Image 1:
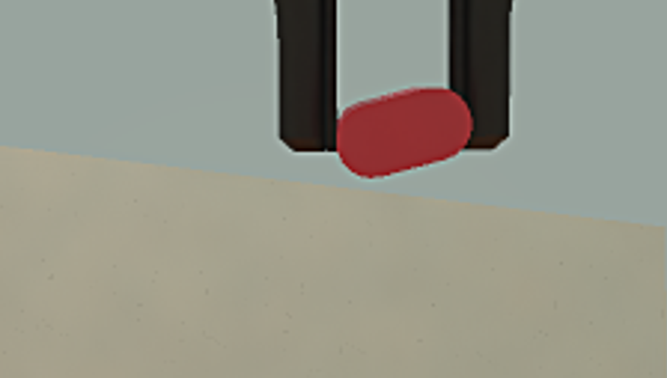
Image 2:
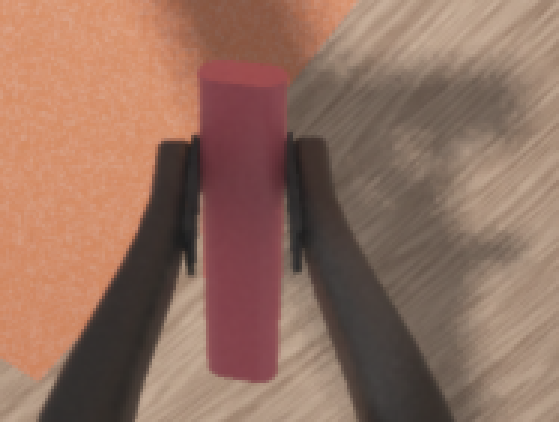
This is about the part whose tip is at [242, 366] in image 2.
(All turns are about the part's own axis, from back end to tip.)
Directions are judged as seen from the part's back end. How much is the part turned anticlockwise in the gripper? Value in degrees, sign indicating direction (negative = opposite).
-14.4
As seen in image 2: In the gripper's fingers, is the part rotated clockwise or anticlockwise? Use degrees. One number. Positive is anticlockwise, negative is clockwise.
-14.4
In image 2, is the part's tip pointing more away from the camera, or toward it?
Away
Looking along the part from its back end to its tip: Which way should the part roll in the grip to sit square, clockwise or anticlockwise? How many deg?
14.4 degrees anticlockwise
